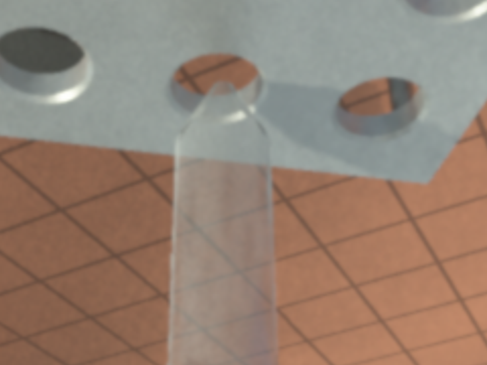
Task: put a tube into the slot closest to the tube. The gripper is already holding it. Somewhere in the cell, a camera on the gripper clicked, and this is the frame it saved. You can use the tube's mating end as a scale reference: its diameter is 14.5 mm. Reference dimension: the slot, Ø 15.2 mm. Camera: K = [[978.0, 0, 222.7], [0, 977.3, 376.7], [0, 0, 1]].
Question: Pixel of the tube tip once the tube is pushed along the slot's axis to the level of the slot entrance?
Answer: (222, 79)
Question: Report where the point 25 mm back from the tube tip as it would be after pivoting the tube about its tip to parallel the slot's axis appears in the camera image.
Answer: (231, 220)
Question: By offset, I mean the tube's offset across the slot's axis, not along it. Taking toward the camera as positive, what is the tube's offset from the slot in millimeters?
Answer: 2.4 mm
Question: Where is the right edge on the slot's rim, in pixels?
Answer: (263, 87)
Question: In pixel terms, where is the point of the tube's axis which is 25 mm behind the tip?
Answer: (223, 205)
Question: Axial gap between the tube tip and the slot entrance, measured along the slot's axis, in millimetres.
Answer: 2.2 mm
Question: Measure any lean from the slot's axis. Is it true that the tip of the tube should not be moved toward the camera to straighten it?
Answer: No
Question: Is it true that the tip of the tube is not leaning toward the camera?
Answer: Yes
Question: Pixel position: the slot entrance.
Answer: (217, 90)
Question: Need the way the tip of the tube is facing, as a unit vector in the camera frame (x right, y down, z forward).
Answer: [0.00, -0.84, 0.55]
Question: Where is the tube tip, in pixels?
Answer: (223, 90)
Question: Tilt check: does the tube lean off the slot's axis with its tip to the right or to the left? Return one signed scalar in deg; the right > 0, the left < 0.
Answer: +2
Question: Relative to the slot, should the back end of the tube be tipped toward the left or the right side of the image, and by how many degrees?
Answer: Toward the right side, 2 degrees
